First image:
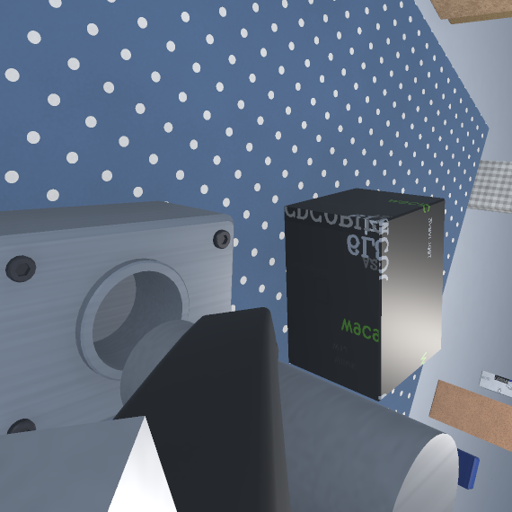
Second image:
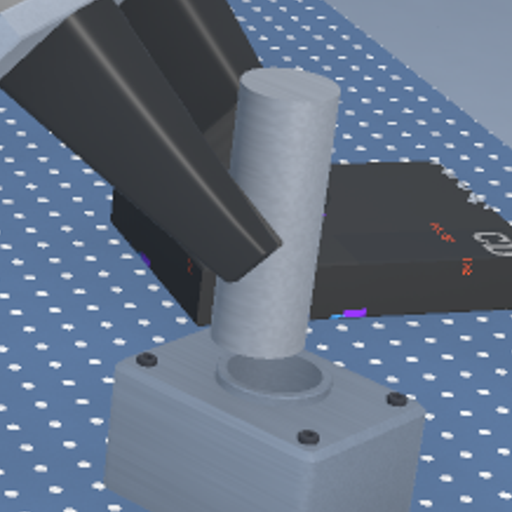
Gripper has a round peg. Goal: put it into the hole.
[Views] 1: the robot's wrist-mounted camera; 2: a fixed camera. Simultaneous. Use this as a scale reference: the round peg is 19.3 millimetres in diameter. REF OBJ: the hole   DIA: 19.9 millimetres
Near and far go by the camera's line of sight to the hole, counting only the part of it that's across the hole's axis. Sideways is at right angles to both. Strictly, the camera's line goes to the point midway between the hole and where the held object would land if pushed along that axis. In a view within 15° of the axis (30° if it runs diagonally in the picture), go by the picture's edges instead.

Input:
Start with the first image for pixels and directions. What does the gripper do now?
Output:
Move the round peg 0.006 m up in the image and 0.004 m toward the camera. Then guide it straight in.
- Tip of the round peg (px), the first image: [167, 370]
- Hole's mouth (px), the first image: [140, 320]
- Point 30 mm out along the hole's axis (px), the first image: [243, 369]
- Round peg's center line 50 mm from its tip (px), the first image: [401, 502]
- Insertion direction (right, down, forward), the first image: [-0.76, -0.10, 0.64]
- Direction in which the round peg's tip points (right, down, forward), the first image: [-0.76, -0.10, 0.64]
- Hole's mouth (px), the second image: [274, 371]
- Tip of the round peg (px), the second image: [257, 338]
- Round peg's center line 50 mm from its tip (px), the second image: [288, 100]
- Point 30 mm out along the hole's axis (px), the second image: [293, 235]
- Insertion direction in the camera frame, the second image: [-0.12, 0.87, 0.48]
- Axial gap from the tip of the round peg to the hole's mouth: 0.009 m
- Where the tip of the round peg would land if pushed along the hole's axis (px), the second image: [252, 380]
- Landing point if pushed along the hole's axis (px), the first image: [140, 355]

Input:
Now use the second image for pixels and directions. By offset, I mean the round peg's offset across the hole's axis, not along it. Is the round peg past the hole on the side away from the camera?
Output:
No

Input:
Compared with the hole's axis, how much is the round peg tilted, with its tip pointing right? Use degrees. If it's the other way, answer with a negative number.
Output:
0
